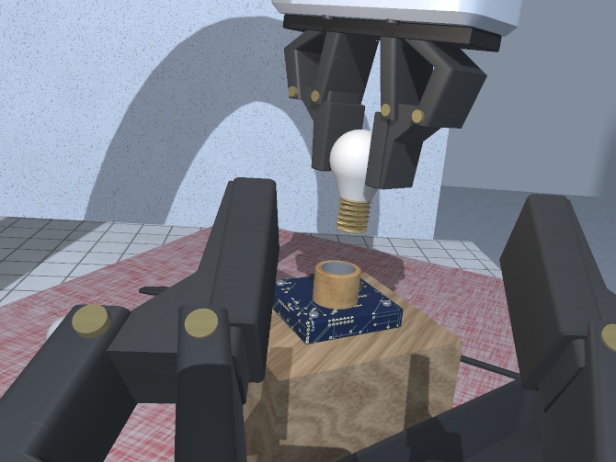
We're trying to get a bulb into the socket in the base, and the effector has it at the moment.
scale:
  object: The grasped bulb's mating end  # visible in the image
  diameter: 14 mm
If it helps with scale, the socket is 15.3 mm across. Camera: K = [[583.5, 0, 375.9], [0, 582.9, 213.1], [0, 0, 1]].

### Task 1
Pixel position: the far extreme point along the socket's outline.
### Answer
[339, 262]

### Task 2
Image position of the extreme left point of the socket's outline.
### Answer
[321, 266]

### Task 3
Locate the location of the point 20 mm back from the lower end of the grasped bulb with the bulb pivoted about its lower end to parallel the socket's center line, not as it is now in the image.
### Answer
[356, 183]

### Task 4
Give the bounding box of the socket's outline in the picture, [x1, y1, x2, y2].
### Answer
[321, 261, 355, 274]

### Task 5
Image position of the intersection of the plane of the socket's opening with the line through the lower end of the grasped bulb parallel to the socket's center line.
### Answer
[346, 271]

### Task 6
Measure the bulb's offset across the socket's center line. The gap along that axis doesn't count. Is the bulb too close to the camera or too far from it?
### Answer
Too close

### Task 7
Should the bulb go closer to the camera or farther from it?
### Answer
Farther

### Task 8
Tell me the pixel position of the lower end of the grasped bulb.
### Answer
[351, 229]

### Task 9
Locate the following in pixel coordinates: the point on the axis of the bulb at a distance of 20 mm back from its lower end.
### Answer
[357, 183]

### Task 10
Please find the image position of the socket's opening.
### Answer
[338, 268]

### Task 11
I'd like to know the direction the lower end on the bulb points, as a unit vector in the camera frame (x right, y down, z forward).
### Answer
[-0.13, 0.96, 0.23]

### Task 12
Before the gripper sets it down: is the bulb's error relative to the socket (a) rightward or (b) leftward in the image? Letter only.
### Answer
a

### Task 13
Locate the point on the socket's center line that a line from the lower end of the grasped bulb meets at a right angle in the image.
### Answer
[342, 225]
